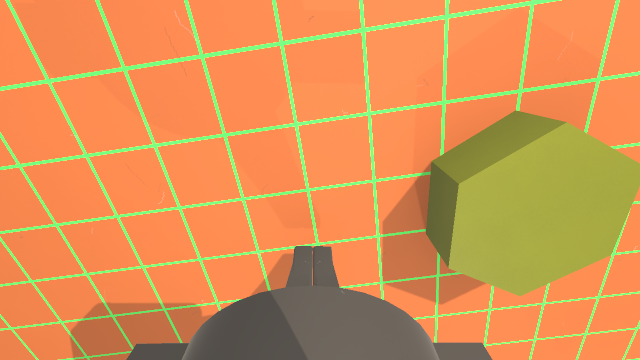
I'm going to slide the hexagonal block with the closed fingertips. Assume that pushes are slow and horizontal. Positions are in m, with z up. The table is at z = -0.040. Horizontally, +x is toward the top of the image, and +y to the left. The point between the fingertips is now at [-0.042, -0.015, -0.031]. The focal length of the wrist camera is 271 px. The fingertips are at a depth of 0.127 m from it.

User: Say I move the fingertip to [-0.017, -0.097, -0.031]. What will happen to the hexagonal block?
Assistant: It slides along with almost no turn.

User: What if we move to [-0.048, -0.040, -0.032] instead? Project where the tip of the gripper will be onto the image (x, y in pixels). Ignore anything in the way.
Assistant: [365, 261]
